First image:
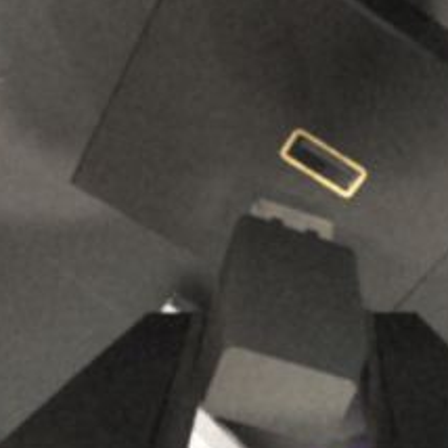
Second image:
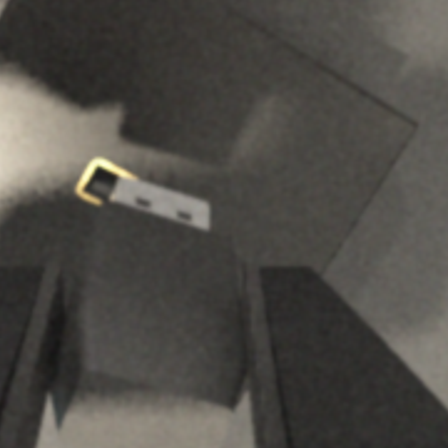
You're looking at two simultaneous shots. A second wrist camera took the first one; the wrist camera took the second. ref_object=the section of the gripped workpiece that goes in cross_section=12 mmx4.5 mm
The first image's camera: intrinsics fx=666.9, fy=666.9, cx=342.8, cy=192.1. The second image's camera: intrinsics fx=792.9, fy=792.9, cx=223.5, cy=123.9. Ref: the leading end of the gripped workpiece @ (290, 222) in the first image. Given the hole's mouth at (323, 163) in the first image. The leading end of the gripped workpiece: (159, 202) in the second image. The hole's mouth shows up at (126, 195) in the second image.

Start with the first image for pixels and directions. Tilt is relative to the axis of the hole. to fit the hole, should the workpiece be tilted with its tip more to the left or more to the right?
right
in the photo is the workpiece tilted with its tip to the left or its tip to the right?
left
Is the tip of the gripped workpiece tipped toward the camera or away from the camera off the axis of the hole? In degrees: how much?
10° away
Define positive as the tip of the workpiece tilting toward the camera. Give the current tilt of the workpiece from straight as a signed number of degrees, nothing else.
-10
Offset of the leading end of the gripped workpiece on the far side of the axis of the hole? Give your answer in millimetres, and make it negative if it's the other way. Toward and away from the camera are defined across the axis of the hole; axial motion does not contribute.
+4.4
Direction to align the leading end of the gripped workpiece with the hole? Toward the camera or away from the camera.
toward
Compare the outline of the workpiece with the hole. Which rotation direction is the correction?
Clockwise
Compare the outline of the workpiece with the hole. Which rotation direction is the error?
Counterclockwise
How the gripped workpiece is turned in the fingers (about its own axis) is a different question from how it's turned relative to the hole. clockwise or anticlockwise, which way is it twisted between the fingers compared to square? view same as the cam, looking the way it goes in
clockwise
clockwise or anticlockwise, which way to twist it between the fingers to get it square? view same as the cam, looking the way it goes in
anticlockwise
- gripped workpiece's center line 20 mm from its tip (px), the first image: (286, 293)
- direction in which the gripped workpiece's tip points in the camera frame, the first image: [-0.05, -0.39, 0.92]
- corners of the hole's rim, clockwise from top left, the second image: (96, 162), (171, 199), (154, 227), (79, 191)
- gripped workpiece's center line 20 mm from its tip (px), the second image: (153, 293)
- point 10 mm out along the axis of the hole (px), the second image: (134, 222)
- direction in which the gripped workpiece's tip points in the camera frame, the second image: [-0.05, -0.39, 0.92]
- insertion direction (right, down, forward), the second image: [-0.22, -0.27, 0.94]
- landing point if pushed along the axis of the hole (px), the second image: (146, 170)
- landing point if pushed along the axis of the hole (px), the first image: (305, 181)
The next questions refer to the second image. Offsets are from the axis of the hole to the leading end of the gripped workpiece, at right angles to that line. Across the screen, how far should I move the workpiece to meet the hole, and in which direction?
3.9 mm to the left
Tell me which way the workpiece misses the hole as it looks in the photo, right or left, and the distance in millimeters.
Right, 3.9 millimeters
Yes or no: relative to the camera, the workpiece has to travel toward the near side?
No
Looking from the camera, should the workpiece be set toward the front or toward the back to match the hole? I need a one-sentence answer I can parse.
It should be set toward the back.
